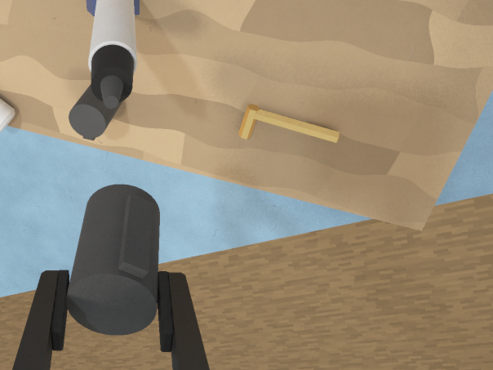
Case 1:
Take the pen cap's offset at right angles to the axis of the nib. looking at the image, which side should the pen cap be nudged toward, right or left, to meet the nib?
left

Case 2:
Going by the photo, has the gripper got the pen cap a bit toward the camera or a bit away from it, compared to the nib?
A bit away from the camera, 17 mm.

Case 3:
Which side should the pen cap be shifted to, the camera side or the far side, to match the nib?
The camera side, 17 mm.

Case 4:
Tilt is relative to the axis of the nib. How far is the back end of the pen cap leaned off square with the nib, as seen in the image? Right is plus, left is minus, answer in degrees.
-5.1°

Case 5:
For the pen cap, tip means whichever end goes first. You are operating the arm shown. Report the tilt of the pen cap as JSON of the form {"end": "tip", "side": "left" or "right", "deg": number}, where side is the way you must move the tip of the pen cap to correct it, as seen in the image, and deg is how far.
{"end": "tip", "side": "left", "deg": 5.1}

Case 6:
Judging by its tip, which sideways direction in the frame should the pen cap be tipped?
Left
